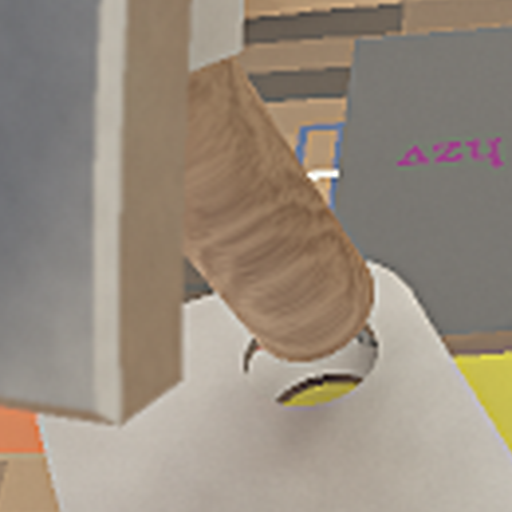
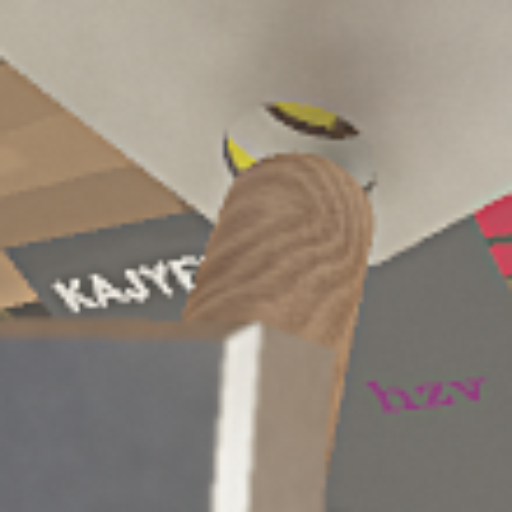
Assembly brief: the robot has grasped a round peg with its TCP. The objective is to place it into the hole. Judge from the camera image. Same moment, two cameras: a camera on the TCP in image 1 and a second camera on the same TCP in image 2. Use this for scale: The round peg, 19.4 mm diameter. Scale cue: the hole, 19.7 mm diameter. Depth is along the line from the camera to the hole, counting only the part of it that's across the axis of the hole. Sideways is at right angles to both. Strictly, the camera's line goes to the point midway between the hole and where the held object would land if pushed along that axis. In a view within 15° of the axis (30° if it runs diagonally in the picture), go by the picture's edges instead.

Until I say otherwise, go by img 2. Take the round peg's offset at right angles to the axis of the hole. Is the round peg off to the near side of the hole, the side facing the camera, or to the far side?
far

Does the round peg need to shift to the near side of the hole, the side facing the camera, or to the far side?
near

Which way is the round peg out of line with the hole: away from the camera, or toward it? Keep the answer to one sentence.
It is out of line away from the camera.

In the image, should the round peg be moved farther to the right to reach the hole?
No

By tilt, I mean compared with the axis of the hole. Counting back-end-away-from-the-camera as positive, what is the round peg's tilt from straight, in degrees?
-18 degrees

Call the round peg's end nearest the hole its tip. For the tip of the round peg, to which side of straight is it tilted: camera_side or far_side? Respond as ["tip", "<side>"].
["tip", "far_side"]
